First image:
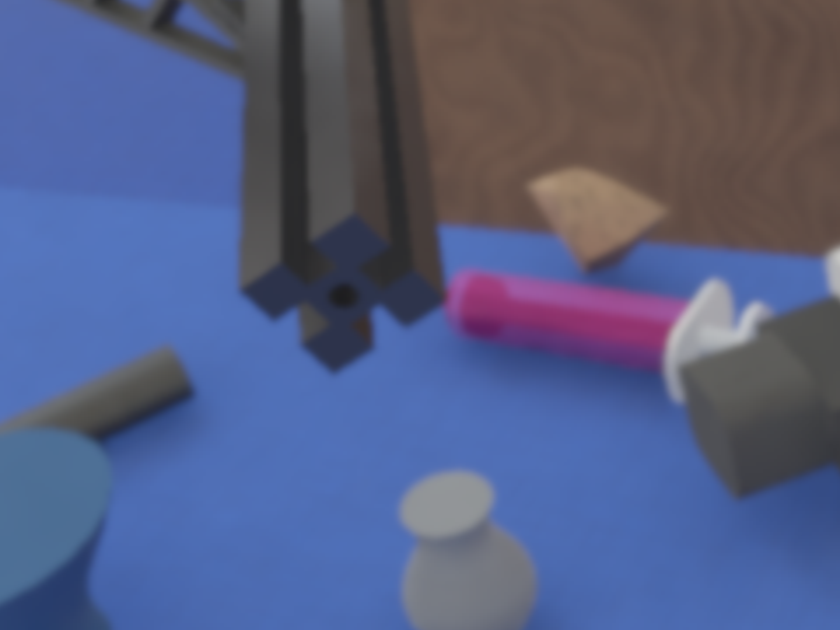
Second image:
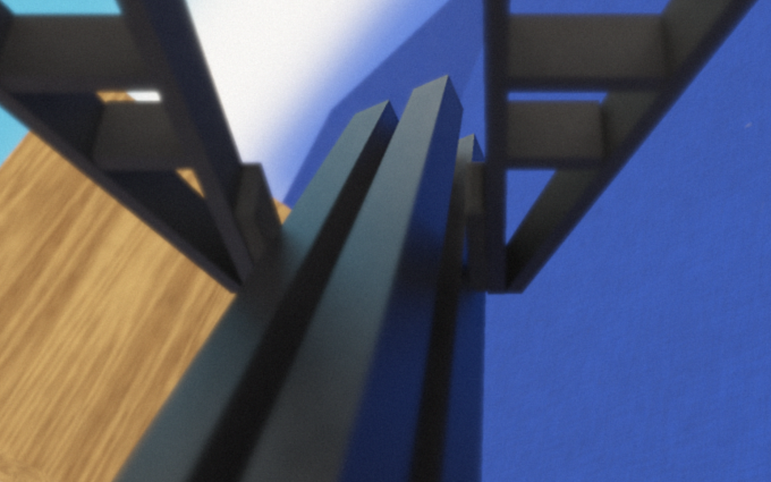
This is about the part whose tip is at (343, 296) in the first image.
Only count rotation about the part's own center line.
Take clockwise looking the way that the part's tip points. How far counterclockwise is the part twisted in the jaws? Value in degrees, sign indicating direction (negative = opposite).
23
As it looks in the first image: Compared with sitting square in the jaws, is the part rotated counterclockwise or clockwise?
clockwise
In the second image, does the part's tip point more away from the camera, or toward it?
away
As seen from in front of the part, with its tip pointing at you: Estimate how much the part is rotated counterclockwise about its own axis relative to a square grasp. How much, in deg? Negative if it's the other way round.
-23
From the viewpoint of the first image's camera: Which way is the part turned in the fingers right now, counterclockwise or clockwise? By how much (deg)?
23° clockwise
